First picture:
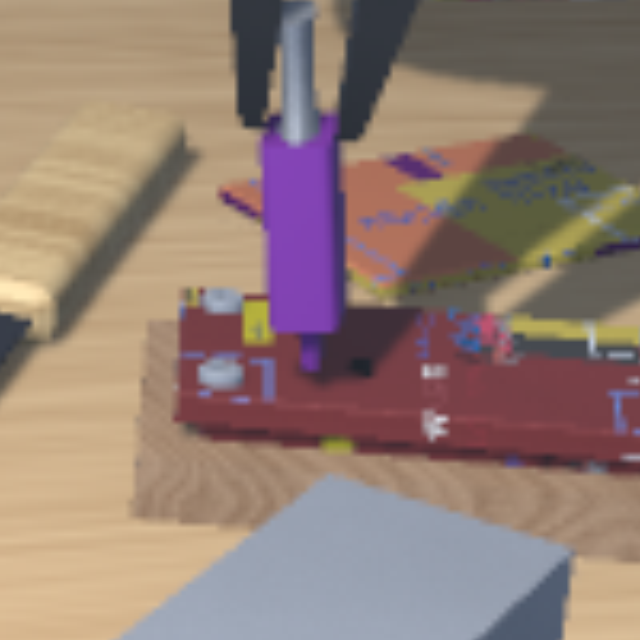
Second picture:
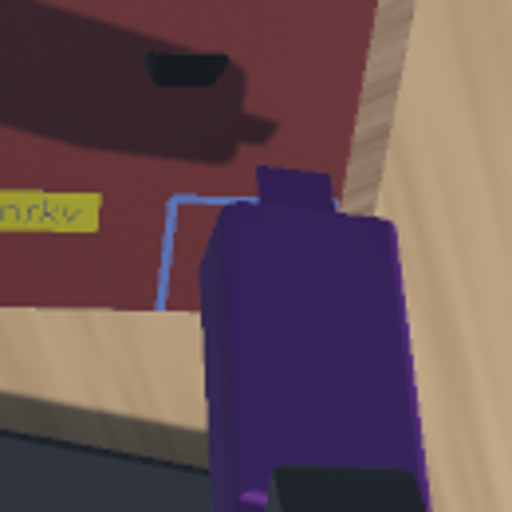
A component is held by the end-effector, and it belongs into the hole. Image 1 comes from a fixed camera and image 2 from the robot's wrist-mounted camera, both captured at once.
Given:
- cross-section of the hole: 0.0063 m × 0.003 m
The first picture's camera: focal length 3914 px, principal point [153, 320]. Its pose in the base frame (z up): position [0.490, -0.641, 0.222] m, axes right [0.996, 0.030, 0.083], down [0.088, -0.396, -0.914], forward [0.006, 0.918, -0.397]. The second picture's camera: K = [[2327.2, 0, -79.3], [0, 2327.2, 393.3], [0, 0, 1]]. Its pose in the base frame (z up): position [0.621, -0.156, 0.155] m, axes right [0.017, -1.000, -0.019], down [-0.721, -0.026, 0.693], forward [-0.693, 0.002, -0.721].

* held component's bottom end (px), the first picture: [311, 363]
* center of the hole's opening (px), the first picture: [361, 367]
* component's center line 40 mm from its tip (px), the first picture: [297, 67]
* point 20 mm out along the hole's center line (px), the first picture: [377, 226]
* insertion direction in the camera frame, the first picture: [-0.08, 0.91, 0.40]
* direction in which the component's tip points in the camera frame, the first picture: [0.06, 0.92, 0.38]
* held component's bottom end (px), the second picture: [290, 180]
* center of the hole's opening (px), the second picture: [185, 70]
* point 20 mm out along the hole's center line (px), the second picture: [204, 248]
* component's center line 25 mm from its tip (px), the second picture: [314, 452]
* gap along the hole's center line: 3.6 mm
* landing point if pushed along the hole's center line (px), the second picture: [285, 149]
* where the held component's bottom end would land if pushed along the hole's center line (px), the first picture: [308, 388]
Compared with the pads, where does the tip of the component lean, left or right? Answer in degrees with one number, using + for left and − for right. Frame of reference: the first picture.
-11
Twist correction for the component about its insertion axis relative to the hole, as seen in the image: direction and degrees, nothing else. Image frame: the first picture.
counterclockwise 7°
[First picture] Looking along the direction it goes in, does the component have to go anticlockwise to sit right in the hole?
Yes
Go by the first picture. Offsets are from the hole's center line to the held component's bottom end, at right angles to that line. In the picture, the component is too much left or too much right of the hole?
Too much left
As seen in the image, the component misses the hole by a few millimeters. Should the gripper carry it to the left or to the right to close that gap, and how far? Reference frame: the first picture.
To the right, 6.5 mm
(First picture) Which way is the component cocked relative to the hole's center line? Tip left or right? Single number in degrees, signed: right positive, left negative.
8
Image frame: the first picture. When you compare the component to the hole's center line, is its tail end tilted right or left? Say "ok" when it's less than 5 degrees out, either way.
left
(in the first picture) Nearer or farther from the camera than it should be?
nearer
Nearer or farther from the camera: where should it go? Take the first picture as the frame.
farther
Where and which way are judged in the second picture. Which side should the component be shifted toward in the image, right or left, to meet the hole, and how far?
Left, 6.5 mm
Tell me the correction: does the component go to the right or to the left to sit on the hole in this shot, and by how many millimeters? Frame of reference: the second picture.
To the left, 6.5 millimeters
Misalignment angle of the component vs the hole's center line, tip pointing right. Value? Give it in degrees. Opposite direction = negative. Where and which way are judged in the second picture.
2
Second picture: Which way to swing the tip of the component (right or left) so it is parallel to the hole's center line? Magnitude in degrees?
left, 2 degrees
